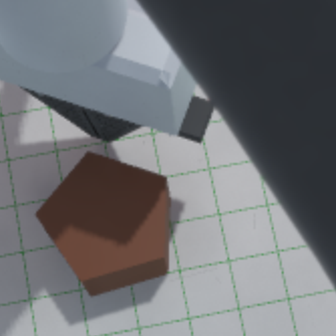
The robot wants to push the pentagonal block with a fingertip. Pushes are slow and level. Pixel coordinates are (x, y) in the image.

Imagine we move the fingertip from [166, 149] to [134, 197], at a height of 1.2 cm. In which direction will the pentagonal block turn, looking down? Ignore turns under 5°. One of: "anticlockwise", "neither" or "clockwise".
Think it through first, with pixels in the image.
In the image, it goes mostly down.
The center of mass is at [111, 225].
The push's line passes through the center of mass.
Pushing down, through the center of mass, slides it with almost no turn.
Answer: neither
